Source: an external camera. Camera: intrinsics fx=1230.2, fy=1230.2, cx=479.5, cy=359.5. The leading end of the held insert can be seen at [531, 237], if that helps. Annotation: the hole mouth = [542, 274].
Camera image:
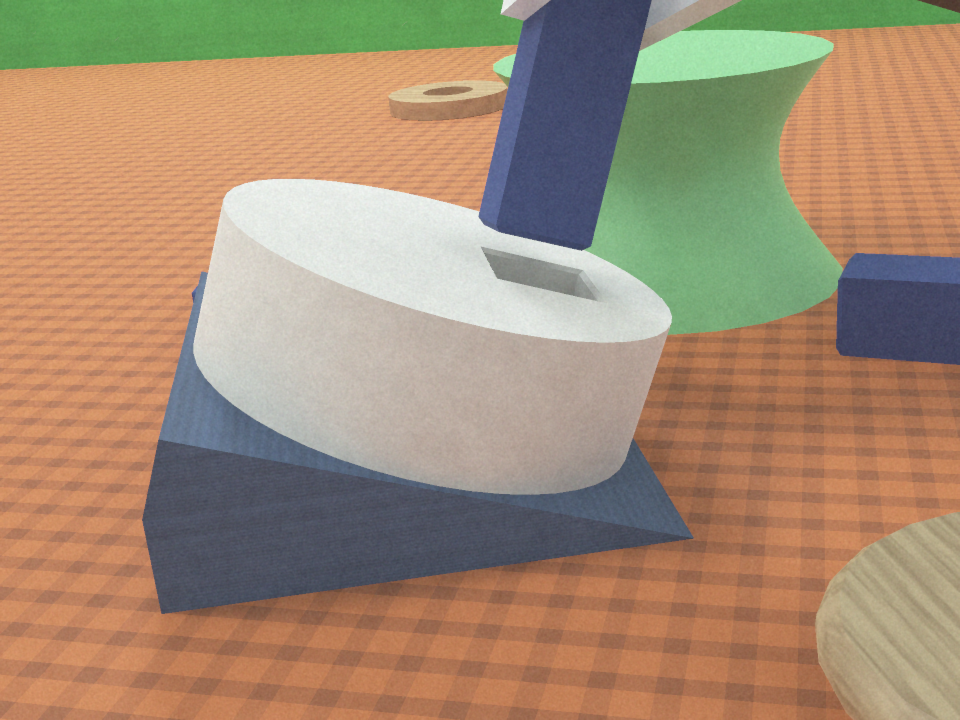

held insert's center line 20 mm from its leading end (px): [557, 130]
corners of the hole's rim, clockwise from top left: [485, 248], [580, 270], [602, 301], [500, 278]
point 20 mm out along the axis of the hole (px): [573, 169]
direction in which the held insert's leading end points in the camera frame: [-0.23, 0.96, 0.15]
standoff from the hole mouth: 5 mm
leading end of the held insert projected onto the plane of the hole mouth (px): [523, 264]

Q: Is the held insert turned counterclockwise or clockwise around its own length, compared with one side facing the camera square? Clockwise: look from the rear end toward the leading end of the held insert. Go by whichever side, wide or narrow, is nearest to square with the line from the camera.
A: counterclockwise

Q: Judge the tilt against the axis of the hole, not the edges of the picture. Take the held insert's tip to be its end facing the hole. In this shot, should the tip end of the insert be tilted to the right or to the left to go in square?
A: It should be tilted to the left.

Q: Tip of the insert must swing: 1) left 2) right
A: 1

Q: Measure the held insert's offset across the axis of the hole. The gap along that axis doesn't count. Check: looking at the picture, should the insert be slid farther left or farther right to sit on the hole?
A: Farther right

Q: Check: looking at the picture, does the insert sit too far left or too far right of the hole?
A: Too far left

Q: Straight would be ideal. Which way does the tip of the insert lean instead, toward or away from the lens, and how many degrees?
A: Toward the lens, 9.4°

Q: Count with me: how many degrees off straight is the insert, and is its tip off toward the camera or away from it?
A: 9.4 degrees, toward the camera.

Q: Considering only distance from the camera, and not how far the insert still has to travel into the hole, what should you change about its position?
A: Move it closer to the camera

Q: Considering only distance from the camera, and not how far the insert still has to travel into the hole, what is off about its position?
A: It is too far from the camera
